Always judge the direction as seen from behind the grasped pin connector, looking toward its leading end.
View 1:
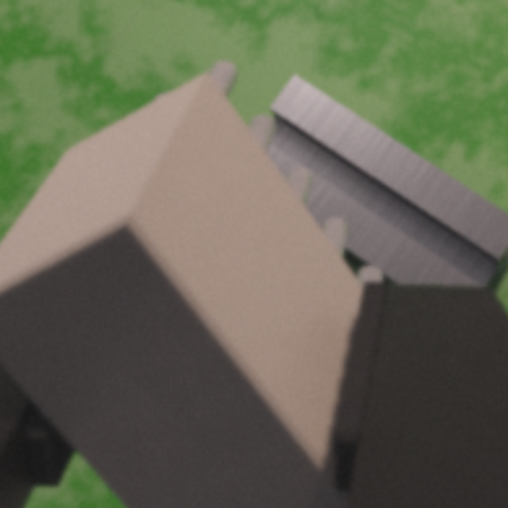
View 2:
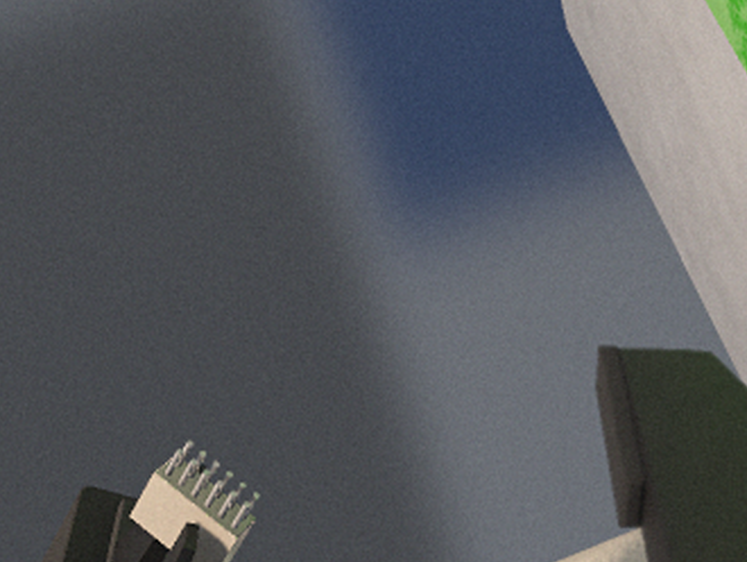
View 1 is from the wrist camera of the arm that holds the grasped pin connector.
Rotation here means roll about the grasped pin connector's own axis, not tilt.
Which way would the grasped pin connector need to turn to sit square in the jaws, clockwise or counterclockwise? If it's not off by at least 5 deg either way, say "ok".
clockwise
